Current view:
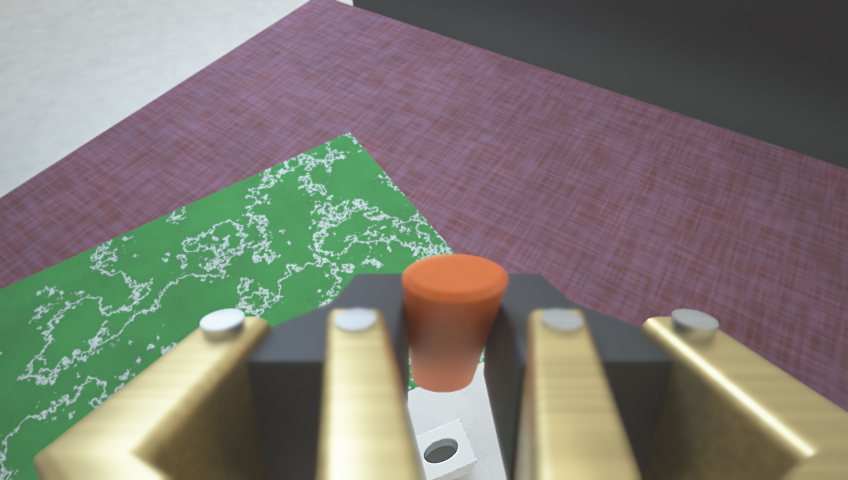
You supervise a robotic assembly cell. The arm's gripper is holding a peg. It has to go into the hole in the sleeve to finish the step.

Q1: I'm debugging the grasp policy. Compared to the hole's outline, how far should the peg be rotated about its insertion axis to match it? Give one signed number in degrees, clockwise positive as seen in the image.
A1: -20.7°
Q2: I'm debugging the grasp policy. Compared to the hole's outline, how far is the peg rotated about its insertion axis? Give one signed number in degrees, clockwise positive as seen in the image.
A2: 20.7°
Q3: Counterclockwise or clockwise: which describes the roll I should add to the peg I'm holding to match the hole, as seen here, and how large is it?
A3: Counterclockwise, 20.7°.
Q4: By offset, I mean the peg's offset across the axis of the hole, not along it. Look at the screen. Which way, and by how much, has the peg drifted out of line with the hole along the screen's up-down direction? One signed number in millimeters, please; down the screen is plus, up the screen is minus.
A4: -3.5 mm
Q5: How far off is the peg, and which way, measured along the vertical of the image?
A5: 3.5 mm toward the top
